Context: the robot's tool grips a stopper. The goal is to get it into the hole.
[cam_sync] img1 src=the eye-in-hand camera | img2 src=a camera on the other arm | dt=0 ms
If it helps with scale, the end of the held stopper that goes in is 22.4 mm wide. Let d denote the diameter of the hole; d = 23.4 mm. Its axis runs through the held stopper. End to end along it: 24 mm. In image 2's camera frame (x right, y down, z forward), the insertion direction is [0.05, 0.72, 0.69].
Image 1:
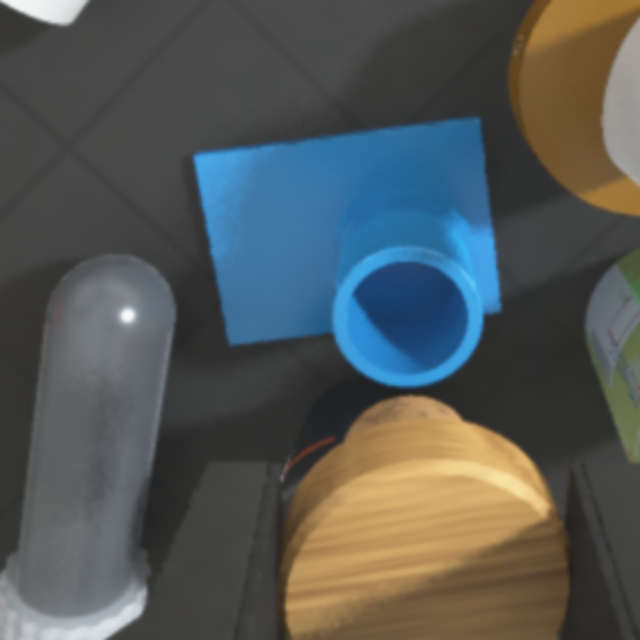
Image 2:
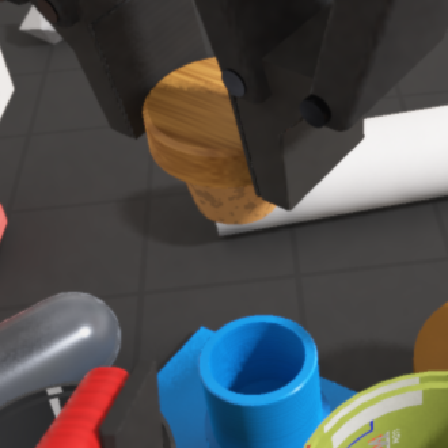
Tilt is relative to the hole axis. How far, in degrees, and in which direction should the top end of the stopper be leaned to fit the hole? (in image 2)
2° to the left
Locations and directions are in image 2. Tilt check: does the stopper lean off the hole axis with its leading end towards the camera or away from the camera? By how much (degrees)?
4° away
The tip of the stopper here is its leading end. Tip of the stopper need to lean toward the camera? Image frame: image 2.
Yes
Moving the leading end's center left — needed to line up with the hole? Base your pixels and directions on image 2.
Yes
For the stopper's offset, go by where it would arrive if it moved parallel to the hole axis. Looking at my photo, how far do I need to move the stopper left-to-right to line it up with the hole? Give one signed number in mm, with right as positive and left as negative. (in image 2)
-2 mm
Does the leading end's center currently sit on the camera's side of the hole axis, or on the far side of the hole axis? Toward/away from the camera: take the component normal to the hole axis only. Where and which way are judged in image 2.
Far side
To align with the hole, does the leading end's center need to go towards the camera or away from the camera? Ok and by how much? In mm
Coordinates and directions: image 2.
3 mm towards
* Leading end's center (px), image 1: [407, 454]
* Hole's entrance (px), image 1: [407, 318]
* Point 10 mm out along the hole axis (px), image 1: [408, 344]
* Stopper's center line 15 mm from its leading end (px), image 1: [419, 537]
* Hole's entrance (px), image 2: [257, 357]
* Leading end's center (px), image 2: [238, 196]
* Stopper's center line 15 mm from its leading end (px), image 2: [231, 137]
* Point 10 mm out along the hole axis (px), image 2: [252, 328]
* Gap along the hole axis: 46 mm
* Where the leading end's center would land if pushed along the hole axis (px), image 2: [262, 347]
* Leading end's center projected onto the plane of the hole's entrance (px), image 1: [401, 304]
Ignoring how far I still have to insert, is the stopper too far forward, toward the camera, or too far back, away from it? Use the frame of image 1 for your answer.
It's too far forward.
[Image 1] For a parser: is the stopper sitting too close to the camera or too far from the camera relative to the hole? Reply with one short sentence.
It is too close to the camera.
